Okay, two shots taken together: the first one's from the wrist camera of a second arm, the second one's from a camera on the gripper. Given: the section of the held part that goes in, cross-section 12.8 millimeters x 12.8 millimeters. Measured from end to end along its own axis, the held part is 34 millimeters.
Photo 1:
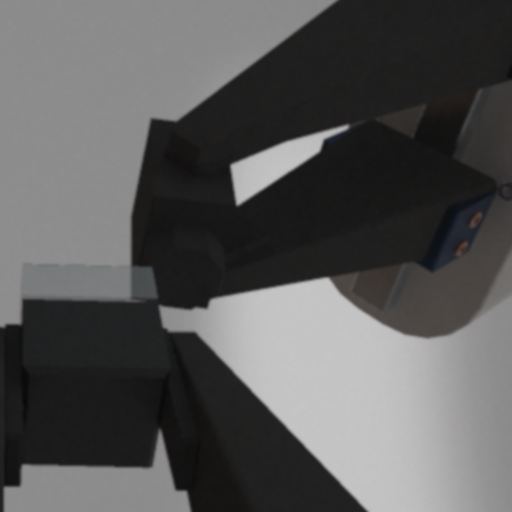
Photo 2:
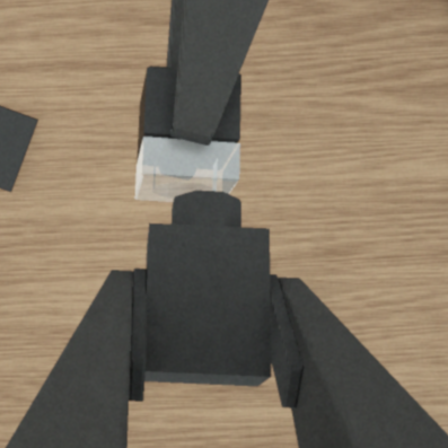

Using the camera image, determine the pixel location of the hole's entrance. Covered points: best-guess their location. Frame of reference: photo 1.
(81,313)

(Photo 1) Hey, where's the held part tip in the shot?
(183,279)

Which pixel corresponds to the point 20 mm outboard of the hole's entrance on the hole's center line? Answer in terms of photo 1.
(75,241)

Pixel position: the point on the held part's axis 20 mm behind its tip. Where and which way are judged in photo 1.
(178,212)

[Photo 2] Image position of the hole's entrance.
(184,191)

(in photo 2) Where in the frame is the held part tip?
(205,202)

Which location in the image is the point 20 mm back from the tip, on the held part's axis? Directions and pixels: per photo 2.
(204,304)

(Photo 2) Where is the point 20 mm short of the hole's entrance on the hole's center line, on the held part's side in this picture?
(180,283)

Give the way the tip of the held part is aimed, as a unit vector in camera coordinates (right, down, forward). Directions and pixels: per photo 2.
[0.04, -0.96, 0.29]

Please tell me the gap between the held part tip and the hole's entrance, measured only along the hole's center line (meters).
0.007 m

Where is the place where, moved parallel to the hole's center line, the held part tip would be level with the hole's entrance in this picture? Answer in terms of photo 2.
(207,168)

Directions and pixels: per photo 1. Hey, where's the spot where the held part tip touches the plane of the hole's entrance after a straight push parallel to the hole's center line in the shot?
(189,305)

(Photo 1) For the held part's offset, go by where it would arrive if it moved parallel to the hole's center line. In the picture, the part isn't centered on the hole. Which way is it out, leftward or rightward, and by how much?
Rightward, 17 mm

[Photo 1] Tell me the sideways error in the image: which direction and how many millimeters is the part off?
Right, 17 mm

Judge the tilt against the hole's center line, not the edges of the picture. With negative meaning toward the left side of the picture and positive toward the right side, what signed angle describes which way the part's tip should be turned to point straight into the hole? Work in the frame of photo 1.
+5°

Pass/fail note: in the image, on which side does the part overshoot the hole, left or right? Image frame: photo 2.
Right

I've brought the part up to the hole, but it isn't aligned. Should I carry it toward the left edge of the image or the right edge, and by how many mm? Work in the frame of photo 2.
The left edge, 4 mm

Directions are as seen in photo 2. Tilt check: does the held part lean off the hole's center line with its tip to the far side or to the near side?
far side

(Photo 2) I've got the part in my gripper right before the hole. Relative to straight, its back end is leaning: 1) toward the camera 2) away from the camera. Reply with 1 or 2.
1
